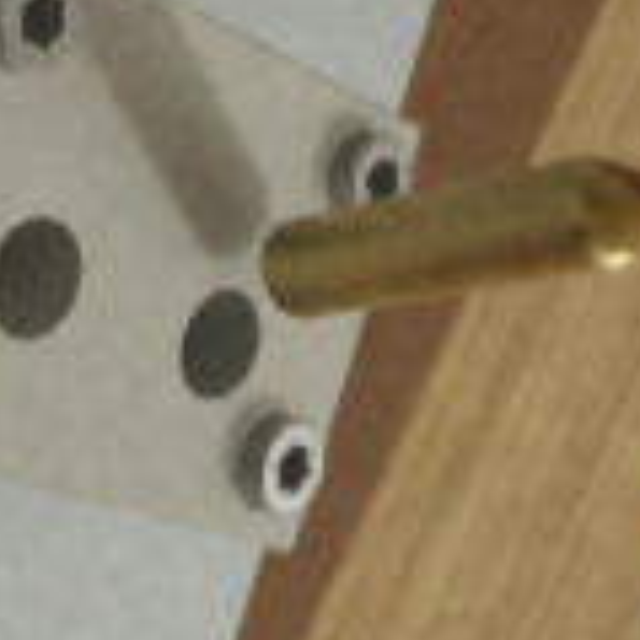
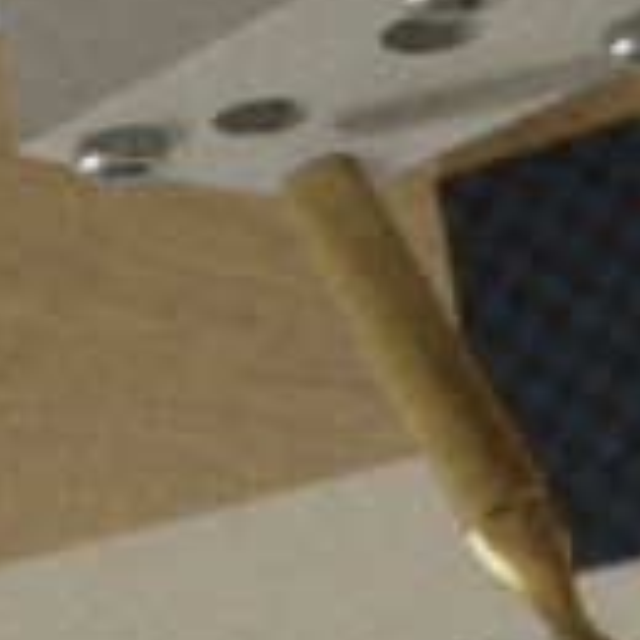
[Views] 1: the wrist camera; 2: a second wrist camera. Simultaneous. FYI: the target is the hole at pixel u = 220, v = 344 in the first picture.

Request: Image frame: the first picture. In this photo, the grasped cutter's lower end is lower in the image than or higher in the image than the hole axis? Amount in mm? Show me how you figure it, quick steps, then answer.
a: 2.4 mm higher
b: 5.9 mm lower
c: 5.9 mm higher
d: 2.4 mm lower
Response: Leading end at (296,269), hole at (220,344)
Gap along the axis ≈ 2.9 mm
Pushed straight in, it lands at (263,262)
Its miss has a component of 88.9 px up in the image
Scale that way ≈ 15.13 px/mm
Offset = 88.9 / 15.13 = 5.9 mm
Answer: c

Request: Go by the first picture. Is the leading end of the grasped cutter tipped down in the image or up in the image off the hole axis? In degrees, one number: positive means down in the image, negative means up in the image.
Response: +14

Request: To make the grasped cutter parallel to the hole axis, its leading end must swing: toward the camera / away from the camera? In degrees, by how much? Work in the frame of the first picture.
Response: 15° toward

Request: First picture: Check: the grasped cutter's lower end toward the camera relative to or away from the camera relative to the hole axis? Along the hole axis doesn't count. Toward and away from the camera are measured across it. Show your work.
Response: The first picture: leading end at (296,269), hole at (220,344)
The second picture: leading end at (315,172), hole at (263,117)
Let g be the gap along the axis, d the offset away from the first picture's camera, and s the offset downward in the first picture
s ≈ -5.9 mm
In the first picture it looks 3.5 mm out along the axis: 0.75 g + 0.66 d + 0.01 s = 3.5
In the second picture it looks 3.3 mm across the axis (right is positive): -0.62 d - 0.79 s = 3.3
Solving: g = 2.8 mm, d = 2.2 mm
Answer: Away

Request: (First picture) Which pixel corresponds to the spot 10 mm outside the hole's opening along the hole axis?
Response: (337,370)

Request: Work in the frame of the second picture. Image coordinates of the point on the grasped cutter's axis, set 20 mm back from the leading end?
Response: (442,397)

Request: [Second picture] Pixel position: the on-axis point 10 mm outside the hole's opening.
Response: (283,248)

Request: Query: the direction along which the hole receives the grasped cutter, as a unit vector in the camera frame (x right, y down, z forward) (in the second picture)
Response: [-0.16, -0.98, 0.11]

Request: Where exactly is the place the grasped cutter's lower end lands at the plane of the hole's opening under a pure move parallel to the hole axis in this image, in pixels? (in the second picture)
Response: (309,135)

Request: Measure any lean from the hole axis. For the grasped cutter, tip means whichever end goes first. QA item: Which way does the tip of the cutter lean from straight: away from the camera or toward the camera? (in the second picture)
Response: The tip leans 3° away from the camera.

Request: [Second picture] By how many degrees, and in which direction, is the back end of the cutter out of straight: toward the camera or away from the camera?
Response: 3°, toward the camera

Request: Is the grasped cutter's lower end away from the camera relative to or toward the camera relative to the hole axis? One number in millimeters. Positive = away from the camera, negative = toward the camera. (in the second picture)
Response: +5.4

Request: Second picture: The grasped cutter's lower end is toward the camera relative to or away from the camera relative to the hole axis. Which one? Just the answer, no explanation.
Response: Away
